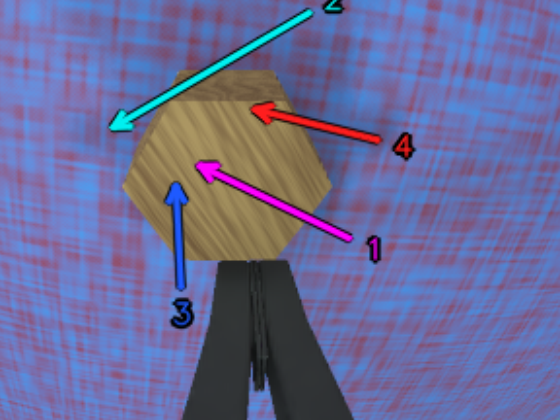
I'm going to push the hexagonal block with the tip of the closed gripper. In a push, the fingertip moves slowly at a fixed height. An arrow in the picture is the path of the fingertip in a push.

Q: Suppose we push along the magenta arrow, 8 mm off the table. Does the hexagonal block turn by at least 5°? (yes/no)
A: yes
